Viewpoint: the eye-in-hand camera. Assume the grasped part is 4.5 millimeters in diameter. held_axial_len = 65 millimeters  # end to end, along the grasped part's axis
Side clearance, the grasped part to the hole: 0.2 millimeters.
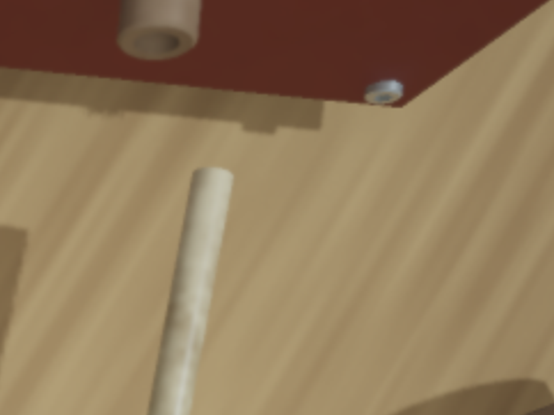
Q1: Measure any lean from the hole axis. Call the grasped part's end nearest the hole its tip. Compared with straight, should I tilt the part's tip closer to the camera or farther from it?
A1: Closer to the camera.

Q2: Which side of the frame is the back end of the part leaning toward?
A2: Left

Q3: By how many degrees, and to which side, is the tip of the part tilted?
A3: 6° to the right

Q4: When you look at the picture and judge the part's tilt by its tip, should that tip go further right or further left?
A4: The tip should go further left.

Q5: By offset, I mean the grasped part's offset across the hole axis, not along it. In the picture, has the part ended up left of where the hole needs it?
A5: No

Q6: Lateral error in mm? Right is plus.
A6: 7.2 mm

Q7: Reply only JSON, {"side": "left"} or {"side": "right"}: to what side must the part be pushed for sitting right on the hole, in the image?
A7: {"side": "left"}

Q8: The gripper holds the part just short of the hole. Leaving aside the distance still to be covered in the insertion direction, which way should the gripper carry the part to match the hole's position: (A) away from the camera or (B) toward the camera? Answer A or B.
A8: B

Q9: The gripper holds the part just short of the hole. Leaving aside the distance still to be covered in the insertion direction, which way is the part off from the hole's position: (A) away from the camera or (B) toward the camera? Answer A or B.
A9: A
